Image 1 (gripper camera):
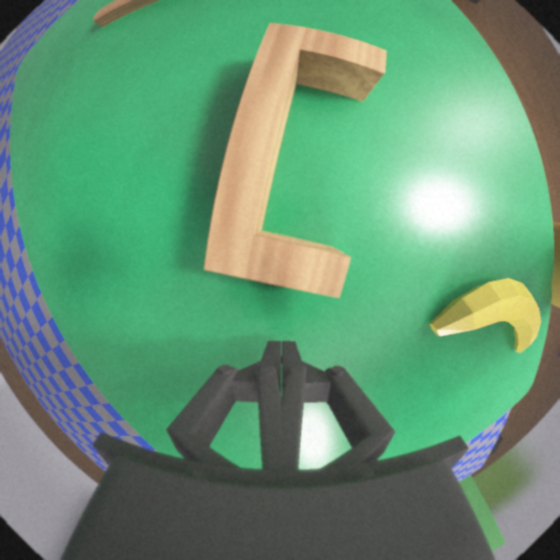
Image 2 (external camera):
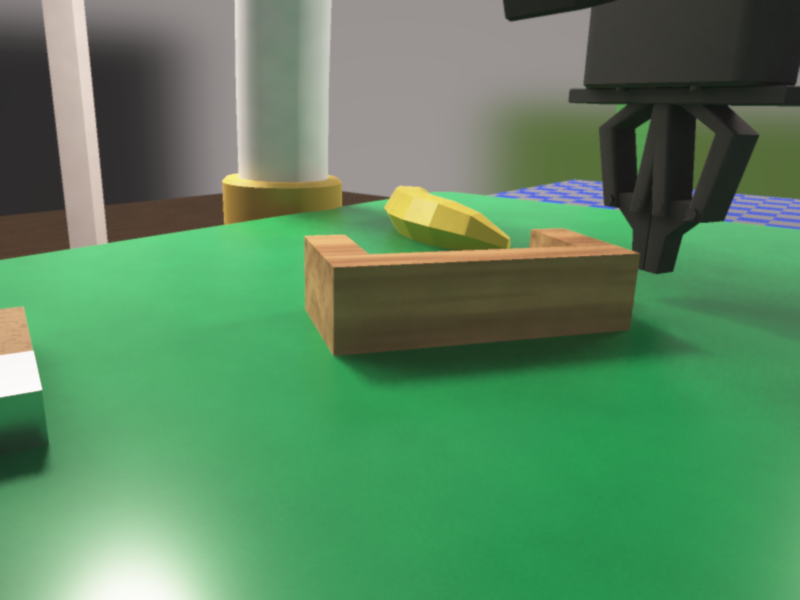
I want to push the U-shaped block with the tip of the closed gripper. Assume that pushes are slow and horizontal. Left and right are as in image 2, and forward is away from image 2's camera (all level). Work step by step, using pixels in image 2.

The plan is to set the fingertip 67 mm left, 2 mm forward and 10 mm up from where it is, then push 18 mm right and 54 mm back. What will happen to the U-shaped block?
Center of mass: (474, 288)
Path: (492, 239) to (567, 272)
Looking along the push, its line passes 26 mm left of the center of mass.
Pushing on the left turns it clockwise.
Answer: It slides, and turns clockwise by about 20° (seen from above).
